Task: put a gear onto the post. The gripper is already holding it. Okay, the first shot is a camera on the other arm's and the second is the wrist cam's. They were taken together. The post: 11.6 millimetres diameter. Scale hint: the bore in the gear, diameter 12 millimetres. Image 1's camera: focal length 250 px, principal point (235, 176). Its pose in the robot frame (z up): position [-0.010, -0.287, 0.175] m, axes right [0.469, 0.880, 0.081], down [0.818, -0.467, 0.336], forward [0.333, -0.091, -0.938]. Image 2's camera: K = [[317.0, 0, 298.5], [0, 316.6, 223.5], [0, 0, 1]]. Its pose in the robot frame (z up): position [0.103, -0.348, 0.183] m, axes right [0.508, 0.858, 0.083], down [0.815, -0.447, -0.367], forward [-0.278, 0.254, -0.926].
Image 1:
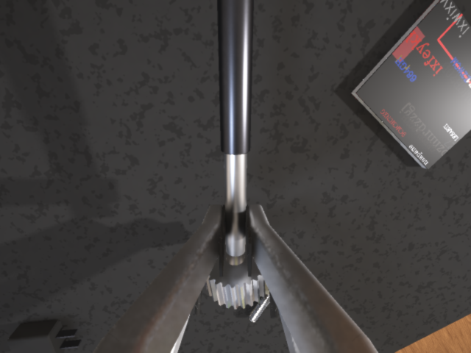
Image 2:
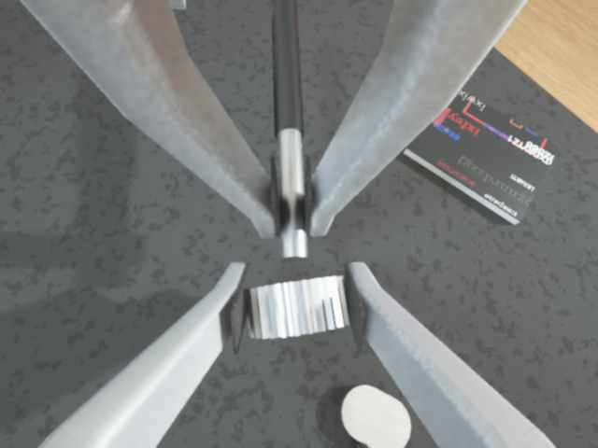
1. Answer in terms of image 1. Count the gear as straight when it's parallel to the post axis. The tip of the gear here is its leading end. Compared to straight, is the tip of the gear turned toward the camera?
Yes
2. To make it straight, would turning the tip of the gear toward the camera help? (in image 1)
No
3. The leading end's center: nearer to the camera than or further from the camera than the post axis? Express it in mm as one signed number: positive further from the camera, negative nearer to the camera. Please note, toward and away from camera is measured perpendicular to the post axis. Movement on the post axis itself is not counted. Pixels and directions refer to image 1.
4.5
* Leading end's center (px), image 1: (235, 257)
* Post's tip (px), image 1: (235, 249)
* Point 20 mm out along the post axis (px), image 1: (235, 275)
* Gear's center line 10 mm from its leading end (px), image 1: (236, 268)
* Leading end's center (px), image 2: (295, 283)
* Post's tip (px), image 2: (294, 259)
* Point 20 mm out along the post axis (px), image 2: (296, 306)
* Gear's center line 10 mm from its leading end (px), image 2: (298, 306)
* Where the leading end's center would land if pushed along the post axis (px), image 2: (294, 260)
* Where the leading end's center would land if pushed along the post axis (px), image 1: (235, 245)
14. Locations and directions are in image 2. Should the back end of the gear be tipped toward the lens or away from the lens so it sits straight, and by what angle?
Toward the lens, 5°
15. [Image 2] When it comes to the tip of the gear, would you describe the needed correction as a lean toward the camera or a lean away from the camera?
Away
